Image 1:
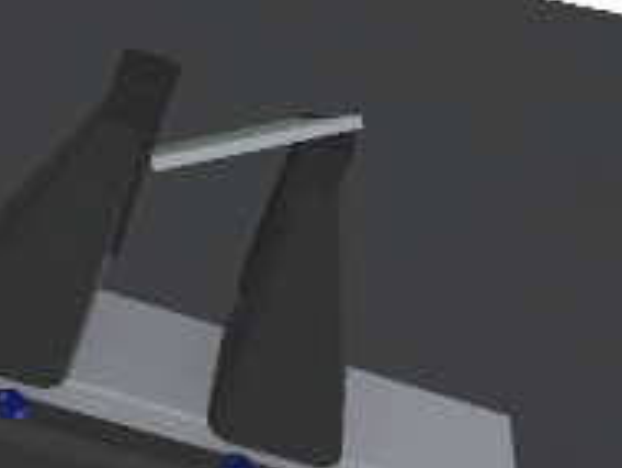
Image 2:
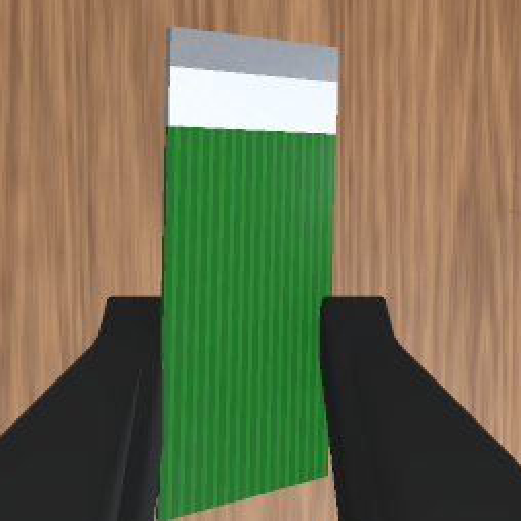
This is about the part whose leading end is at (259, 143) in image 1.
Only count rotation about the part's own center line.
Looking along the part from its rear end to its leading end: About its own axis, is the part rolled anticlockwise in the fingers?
no
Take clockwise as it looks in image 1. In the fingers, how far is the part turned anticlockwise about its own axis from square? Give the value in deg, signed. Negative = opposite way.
30.8
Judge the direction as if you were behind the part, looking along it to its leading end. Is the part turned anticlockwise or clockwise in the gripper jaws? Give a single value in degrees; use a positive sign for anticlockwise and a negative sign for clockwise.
-30.8
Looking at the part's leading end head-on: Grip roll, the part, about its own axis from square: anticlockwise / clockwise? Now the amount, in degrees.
anticlockwise, 30.8°
